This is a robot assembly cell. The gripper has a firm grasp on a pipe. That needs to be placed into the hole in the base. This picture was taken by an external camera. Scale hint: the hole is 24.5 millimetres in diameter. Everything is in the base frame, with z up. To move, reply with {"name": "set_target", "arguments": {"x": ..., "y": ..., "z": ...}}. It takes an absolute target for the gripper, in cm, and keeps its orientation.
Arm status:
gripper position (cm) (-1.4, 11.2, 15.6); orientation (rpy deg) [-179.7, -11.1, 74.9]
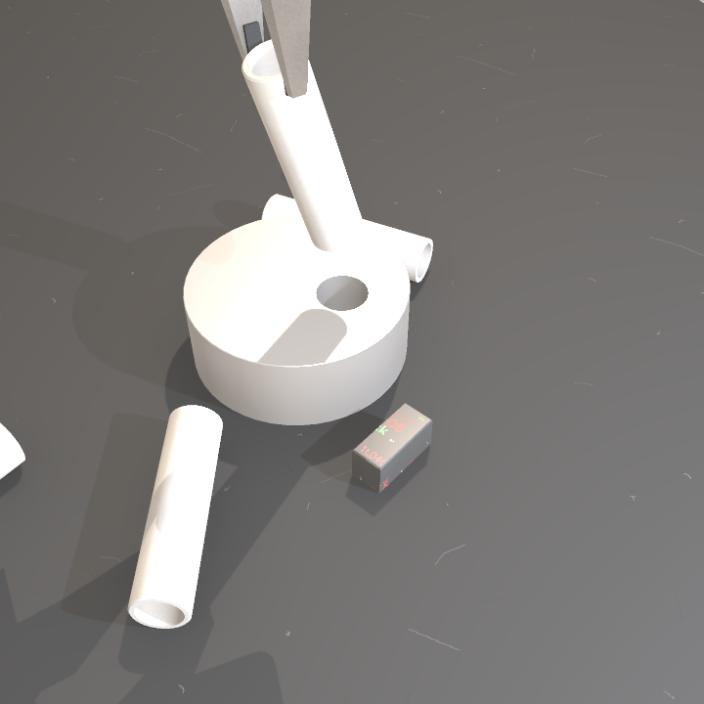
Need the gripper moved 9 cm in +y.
{"name": "set_target", "arguments": {"x": -1.4, "y": 20.2, "z": 15.6}}
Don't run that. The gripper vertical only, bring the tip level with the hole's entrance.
{"name": "set_target", "arguments": {"x": -1.4, "y": 11.2, "z": 12.0}}
